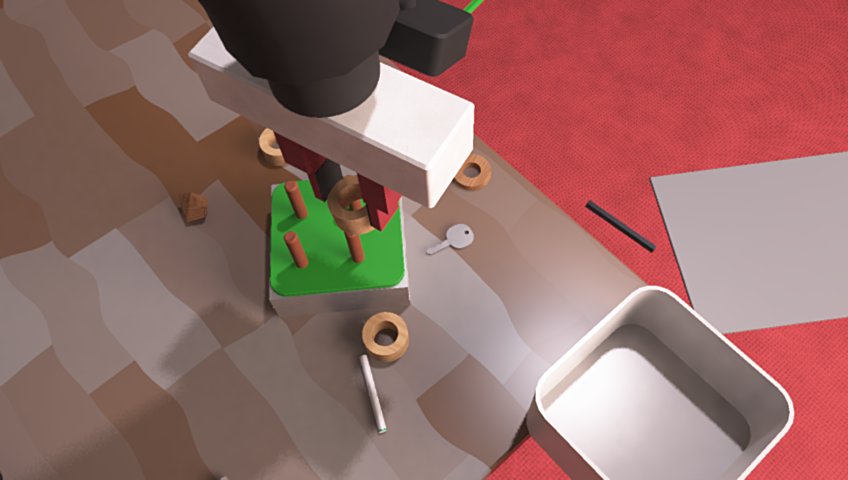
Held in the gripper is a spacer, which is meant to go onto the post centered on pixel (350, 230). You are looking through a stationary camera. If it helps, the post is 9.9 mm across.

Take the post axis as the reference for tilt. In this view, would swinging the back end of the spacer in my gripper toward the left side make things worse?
Yes
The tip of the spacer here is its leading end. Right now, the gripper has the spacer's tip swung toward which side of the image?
Right
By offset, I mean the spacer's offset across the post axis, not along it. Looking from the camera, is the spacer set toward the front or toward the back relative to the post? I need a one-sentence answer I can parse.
It is set toward the front.
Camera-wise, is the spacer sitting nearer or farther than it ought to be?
nearer
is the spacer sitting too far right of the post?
yes
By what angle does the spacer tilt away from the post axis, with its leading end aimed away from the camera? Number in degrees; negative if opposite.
-6
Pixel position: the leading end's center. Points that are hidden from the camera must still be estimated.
(360, 212)
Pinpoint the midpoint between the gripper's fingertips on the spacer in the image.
(356, 201)
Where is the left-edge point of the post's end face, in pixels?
(345, 232)
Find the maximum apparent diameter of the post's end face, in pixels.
11 px
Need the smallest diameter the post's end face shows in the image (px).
9 px
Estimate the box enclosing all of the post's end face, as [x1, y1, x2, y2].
[345, 226, 355, 235]
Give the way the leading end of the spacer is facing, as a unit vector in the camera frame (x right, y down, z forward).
[0.17, 0.52, 0.83]
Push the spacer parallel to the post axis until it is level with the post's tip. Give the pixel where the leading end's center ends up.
(368, 245)
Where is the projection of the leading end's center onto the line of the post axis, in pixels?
(341, 196)
